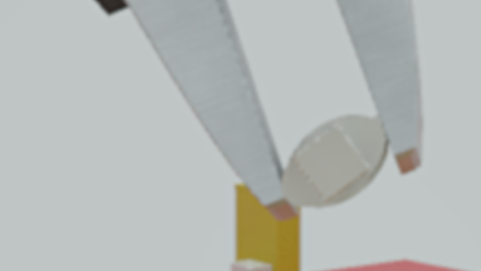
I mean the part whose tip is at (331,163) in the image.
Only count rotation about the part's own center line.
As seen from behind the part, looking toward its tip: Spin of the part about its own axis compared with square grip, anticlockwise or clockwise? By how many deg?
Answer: clockwise, 16 degrees

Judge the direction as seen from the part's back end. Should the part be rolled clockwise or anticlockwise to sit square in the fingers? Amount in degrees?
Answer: anticlockwise, 16 degrees

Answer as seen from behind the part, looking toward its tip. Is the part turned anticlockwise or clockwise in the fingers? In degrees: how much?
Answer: clockwise, 16 degrees
